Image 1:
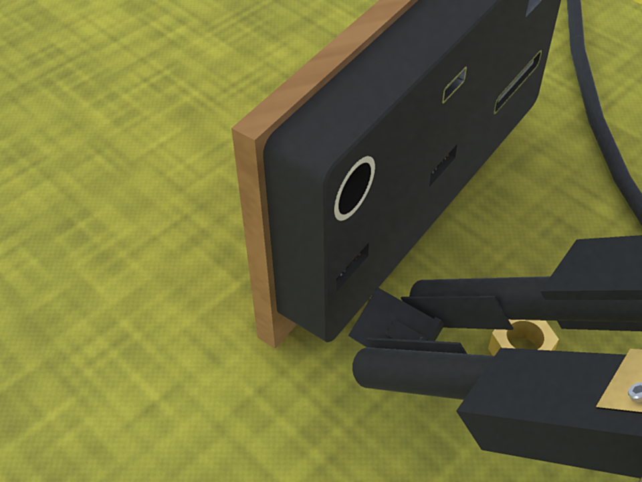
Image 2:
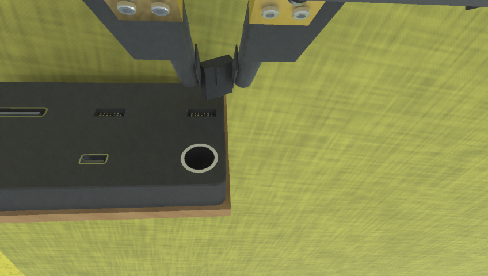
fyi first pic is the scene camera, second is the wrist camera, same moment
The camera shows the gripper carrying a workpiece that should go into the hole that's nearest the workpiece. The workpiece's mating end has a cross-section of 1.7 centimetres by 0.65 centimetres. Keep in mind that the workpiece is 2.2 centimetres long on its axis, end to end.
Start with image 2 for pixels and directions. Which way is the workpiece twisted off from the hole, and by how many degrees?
Counterclockwise, 27°
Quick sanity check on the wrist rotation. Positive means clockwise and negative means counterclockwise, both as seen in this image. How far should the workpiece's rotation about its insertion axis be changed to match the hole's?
27°
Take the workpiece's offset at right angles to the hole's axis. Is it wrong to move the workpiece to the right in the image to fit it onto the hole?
Yes
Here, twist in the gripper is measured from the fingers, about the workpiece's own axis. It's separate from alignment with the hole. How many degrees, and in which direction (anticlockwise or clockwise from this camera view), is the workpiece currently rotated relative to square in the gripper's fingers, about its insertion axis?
27°, anticlockwise
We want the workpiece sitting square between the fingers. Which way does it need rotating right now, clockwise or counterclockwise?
It needs rotating clockwise, by 27°.
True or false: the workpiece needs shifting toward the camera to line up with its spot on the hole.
True
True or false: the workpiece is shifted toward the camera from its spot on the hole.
False
